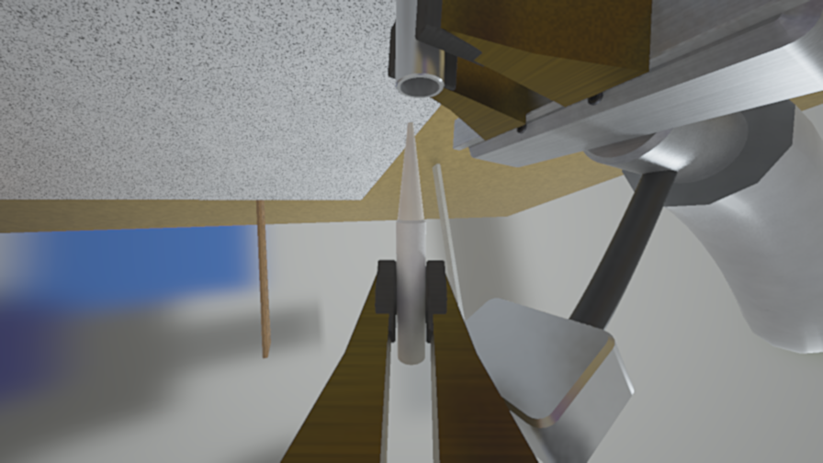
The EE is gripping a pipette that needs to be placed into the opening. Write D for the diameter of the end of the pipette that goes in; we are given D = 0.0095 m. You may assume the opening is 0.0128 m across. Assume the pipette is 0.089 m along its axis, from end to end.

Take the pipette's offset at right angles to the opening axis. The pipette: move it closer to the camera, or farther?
Closer

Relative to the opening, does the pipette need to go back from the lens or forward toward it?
Forward toward the lens, 6.2 mm.

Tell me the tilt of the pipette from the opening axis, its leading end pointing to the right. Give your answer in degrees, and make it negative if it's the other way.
-1

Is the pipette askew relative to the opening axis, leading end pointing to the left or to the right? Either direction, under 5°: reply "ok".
ok

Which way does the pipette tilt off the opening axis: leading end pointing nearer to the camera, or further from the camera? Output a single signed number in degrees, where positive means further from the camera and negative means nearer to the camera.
-10

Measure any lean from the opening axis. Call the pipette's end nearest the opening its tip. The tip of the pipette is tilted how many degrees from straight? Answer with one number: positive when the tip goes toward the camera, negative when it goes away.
+10°
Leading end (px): (410, 122)
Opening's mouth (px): (419, 87)
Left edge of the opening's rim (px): (399, 87)
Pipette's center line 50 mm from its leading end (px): (411, 263)
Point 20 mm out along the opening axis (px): (419, 150)
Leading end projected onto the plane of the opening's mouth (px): (410, 96)
